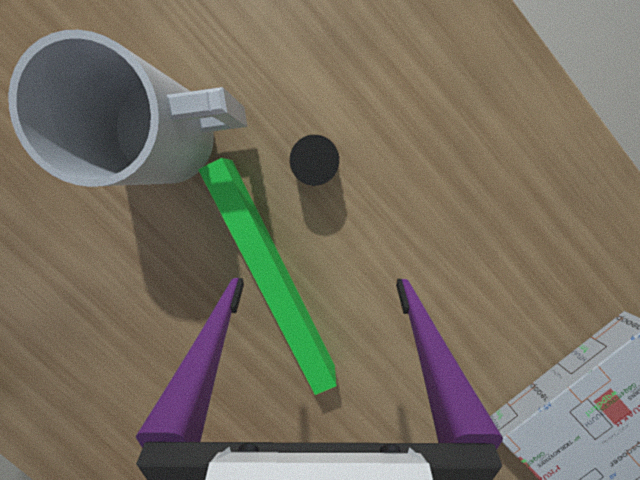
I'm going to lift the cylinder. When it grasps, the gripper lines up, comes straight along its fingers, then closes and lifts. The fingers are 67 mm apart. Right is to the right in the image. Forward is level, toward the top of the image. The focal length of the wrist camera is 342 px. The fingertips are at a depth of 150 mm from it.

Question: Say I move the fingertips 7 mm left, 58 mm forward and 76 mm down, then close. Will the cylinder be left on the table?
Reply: No

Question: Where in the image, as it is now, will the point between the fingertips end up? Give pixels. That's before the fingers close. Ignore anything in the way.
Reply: (309, 155)

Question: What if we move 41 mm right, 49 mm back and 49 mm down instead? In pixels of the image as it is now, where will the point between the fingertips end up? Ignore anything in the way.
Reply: (387, 335)

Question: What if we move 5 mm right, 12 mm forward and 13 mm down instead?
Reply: (330, 248)
